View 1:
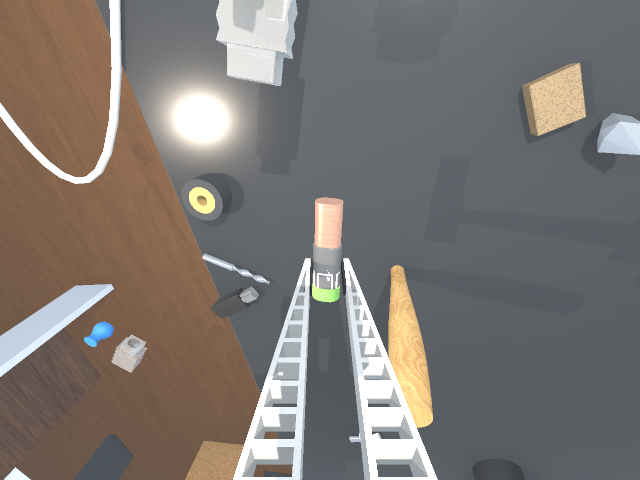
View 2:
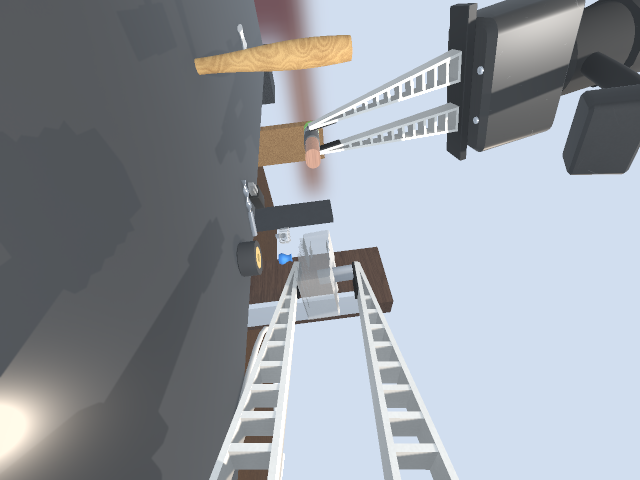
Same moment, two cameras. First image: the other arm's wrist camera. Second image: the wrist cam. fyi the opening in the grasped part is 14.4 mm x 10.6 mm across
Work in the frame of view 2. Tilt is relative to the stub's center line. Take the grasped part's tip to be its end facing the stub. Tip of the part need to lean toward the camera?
Yes
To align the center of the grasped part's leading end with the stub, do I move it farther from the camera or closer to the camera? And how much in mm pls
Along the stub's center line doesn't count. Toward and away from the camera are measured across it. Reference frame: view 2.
34.8 mm closer
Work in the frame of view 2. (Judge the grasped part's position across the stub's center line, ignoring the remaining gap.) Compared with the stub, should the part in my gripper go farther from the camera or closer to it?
It should go closer to the camera.
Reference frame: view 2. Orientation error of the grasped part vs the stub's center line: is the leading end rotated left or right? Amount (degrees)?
2.2 degrees right
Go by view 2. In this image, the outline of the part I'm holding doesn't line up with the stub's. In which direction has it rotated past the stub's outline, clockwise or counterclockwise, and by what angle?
Counterclockwise, 7.2°.
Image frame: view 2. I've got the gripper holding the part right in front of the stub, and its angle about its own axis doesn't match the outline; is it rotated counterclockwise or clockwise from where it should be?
It's rotated 7.2° counterclockwise from where it should be.
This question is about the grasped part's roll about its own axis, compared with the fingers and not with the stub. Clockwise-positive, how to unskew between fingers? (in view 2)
+11.8°
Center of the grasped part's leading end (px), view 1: x=255, y=81
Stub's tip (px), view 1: x=329, y=201
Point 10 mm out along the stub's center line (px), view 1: x=329, y=181
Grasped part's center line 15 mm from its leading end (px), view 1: x=257, y=40
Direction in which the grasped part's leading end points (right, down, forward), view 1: [-0.16, 0.89, 0.43]
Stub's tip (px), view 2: x=313, y=158
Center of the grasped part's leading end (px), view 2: x=319, y=245
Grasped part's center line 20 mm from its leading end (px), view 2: x=318, y=263
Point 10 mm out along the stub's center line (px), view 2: x=313, y=165
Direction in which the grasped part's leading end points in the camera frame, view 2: [0.00, -0.53, 0.85]
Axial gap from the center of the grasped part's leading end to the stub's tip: 51.9 mm
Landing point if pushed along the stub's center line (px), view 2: x=316, y=201
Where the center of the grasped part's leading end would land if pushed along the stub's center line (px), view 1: x=263, y=195
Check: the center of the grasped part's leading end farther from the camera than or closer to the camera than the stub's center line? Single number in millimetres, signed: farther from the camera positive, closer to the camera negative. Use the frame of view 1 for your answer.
10.0
